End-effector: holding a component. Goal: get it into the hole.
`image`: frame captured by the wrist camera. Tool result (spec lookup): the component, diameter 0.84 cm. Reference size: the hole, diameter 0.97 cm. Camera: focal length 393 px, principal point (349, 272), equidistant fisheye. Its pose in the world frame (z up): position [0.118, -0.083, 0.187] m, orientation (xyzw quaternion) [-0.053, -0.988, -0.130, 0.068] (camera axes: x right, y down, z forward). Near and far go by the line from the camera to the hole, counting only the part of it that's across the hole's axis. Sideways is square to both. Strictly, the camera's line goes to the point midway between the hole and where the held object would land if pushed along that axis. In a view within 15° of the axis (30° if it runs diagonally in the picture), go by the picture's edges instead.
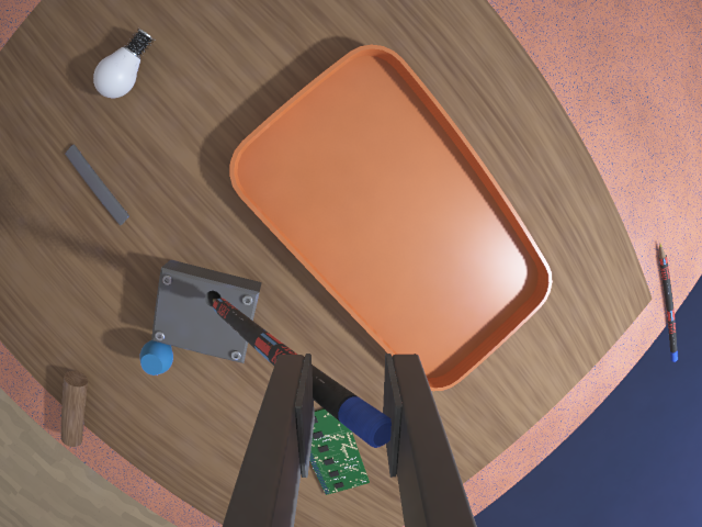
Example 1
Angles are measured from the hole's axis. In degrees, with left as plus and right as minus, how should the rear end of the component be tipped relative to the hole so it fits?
+20°

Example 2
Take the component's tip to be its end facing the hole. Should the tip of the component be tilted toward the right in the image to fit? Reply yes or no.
yes

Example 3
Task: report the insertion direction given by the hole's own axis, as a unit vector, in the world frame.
[0.00, 0.00, -1.00]

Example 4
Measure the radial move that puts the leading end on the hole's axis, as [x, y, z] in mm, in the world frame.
[0.6, 0.1, 0.0]

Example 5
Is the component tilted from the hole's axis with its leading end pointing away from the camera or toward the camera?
away

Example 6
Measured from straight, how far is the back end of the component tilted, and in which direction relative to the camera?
18°, toward the camera

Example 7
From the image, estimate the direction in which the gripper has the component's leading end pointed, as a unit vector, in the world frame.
[0.44, 0.01, -0.90]

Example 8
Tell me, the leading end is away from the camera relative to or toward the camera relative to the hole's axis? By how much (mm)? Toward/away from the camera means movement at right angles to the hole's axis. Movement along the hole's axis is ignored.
0 mm
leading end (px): (213, 299)
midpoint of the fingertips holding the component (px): (348, 387)
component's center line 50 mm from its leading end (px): (242, 325)
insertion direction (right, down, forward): [-0.15, -0.25, 0.96]
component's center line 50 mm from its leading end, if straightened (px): (193, 336)
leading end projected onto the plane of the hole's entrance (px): (214, 298)
